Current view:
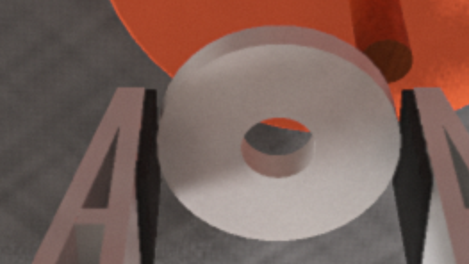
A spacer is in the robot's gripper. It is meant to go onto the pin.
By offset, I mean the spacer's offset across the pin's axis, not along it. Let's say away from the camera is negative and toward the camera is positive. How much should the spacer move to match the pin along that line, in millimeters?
+4.8 mm
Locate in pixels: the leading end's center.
(277, 126)
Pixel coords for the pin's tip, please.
(385, 62)
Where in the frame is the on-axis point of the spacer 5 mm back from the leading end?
(278, 147)
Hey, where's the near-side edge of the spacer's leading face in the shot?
(262, 25)
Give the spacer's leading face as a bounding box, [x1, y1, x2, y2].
[160, 25, 395, 216]
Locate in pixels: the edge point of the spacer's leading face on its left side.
(161, 139)
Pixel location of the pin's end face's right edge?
(412, 58)
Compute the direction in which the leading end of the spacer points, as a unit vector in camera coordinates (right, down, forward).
[0.01, -0.54, 0.84]
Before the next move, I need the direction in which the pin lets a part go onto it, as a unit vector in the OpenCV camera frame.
[0.00, -0.58, 0.81]
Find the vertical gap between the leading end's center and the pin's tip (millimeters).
5.8 mm
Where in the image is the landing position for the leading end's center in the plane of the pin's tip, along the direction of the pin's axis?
(276, 101)
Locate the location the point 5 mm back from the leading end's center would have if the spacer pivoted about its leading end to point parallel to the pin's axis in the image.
(278, 148)
